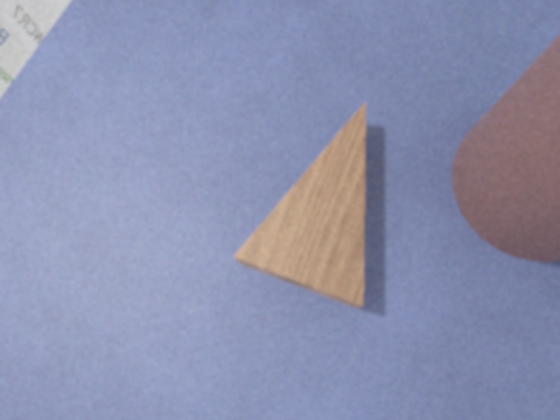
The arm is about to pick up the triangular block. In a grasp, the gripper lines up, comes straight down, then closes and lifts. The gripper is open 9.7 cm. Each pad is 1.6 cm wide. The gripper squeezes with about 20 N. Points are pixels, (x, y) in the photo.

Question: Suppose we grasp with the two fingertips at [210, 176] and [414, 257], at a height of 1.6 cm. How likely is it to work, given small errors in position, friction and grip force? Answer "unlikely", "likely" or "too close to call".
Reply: likely
